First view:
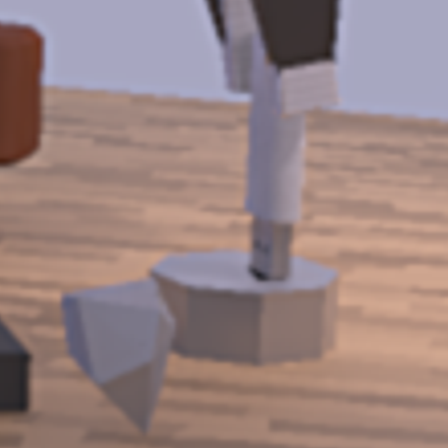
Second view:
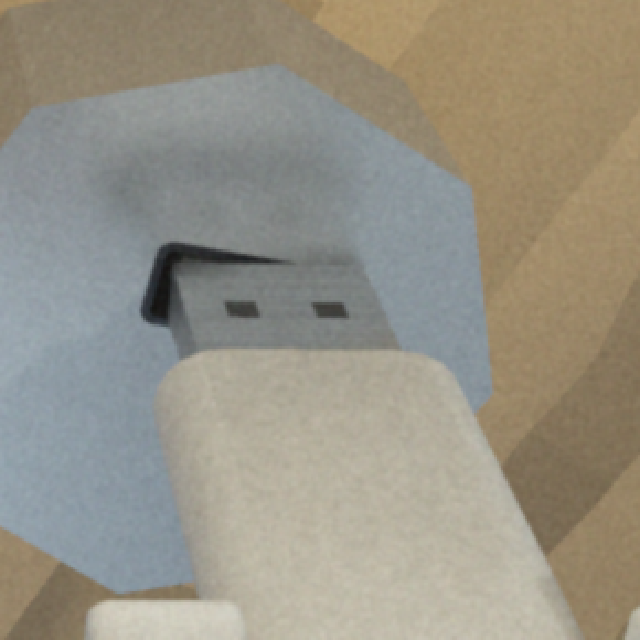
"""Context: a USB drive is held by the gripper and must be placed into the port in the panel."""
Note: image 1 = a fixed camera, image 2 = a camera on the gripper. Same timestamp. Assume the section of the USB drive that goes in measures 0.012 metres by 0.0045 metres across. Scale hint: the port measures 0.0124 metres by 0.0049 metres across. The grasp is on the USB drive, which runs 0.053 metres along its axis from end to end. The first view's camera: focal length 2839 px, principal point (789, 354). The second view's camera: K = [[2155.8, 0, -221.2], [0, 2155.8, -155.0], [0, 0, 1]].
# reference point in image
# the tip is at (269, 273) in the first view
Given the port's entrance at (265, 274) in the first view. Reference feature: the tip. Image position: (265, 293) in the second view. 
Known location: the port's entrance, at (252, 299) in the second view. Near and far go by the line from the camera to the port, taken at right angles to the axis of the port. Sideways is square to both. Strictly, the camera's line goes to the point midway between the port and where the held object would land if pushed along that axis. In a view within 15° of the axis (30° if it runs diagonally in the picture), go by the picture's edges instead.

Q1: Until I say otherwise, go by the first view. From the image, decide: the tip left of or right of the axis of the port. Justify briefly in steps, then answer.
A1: Tip at (269, 273), port at (265, 274)
Gap along the axis ≈ 0.3 mm
Pushed straight in, it lands at (269, 274)
Its miss has a component of 3.9 px right
Scale that way ≈ 4.9 px/mm
Offset = 3.9 / 4.9 = 0.8 mm
So: right
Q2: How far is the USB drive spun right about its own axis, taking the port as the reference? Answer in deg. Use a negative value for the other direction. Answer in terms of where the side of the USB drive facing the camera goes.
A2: 11
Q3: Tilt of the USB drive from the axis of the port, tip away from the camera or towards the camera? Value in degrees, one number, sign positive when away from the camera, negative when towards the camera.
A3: -1
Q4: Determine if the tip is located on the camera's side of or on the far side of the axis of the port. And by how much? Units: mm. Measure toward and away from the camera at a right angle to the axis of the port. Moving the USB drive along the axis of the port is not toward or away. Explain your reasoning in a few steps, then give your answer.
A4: The first view: tip at (269, 273), port at (265, 274)
The second view: tip at (265, 293), port at (252, 299)
Let g be the gap along the axis, d the offset away from the first view's camera, and s the offset to the right in the first view
s ≈ 0.8 mm
In the first view it looks 0.2 mm out along the axis: 0.98 g + 0.22 d = 0.2
In the second view it looks -0.1 mm out along the axis: 0.55 g - 0.59 d - 0.59 s = -0.1
Solving: g = 0.3 mm, d = -0.4 mm
So: camera's side, 0.4 mm
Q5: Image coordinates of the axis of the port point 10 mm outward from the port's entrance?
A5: (268, 227)
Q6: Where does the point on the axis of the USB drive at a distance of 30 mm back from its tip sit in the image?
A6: (276, 130)
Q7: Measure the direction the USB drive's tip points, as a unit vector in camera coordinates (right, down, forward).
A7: [-0.09, 0.97, 0.21]
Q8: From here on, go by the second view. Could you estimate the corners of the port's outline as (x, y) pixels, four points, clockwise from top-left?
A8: (167, 248), (357, 282), (336, 348), (147, 315)
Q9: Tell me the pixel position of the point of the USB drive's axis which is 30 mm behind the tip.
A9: (381, 607)
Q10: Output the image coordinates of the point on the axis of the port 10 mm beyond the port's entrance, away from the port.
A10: (287, 388)
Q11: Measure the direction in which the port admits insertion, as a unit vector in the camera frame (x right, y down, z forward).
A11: [0.00, -0.33, 0.94]
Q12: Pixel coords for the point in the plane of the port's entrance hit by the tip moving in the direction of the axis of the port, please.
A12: (264, 290)
